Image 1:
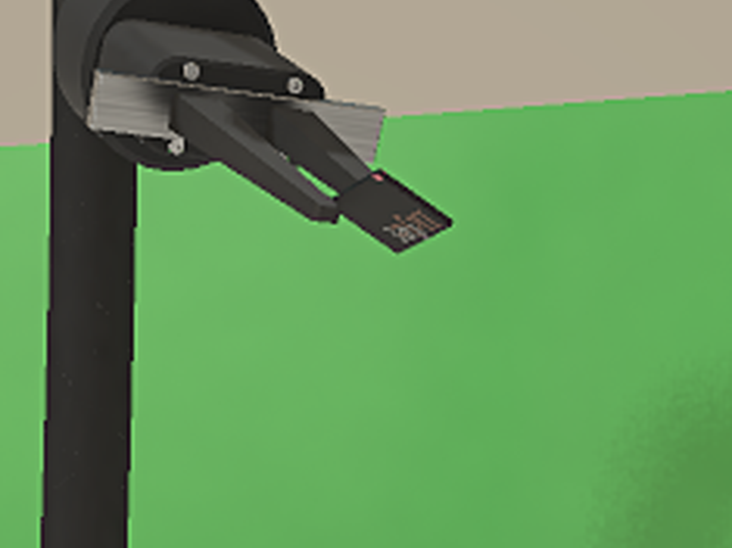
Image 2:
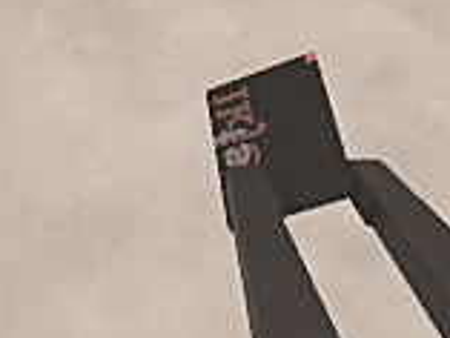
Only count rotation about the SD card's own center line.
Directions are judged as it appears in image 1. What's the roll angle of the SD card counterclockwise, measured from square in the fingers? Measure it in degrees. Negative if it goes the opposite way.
-28.6
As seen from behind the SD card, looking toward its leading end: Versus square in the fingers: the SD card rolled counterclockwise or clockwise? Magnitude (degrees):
28.6 deg counterclockwise
